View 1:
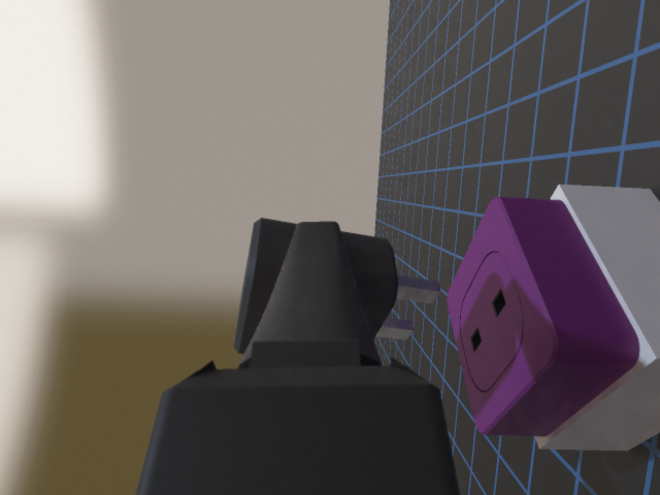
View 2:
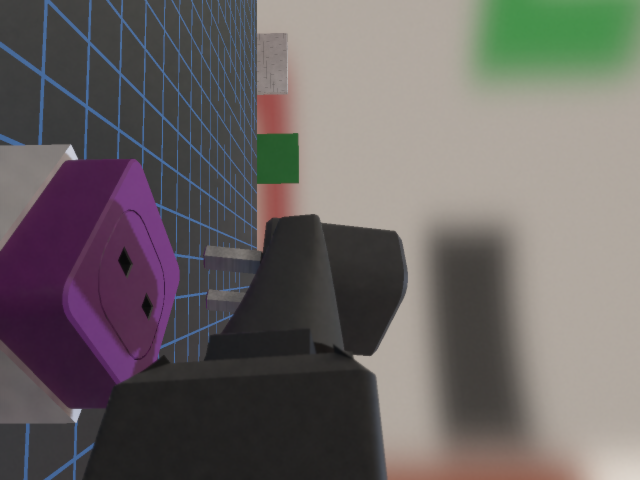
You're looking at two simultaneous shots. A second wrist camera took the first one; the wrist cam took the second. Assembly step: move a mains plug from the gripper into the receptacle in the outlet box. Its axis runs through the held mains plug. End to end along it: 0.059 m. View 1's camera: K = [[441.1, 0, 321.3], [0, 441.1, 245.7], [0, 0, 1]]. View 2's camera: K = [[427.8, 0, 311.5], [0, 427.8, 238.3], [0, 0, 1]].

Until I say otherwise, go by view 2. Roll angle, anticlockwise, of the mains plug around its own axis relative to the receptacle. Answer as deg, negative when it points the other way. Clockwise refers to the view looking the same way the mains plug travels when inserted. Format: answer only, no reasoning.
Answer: 1
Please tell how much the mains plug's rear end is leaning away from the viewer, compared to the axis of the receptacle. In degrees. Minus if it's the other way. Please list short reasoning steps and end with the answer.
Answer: If it were straight, the mains plug would be seen about 75° from end-on
It's seen about 82° from end-on
Its rear end leans 82 - 75 = 7° away from the viewer, so its leading end points toward the viewer
Answer: 7
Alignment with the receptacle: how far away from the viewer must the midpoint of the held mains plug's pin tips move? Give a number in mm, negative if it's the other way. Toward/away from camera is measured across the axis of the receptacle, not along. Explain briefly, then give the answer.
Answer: View 2: leading end at x=205, y=279, receptacle at x=137, y=285
View 1: leading end at x=422, y=312, receptacle at x=486, y=322
Let g be the gap along the axis, d the offset away from view 2's camera, and s the offset downward in view 2
s ≈ -1.7 mm
In view 2 it looks 20.1 mm out along the axis: 0.92 g + 0.4 d = 20.1
In view 1 it looks -2.4 mm across the axis (down is positive): -0.95 d + 0.3 s = -2.4
Solving: g = 21.0 mm, d = 2.0 mm
Answer: -2.0
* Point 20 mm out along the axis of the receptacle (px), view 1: x=426, y=320
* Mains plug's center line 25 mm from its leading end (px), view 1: x=349, y=302
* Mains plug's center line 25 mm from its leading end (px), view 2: x=283, y=287
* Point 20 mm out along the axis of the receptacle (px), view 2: x=200, y=285
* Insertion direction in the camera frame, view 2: [-1.00, 0.01, 0.02]
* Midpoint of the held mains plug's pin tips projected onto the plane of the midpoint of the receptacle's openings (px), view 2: x=140, y=280
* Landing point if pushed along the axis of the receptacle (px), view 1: x=485, y=315
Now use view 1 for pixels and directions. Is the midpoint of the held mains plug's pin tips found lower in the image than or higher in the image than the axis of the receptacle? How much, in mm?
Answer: 2.4 mm higher
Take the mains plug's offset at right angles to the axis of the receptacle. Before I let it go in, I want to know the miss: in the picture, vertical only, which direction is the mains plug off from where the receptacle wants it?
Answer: Up
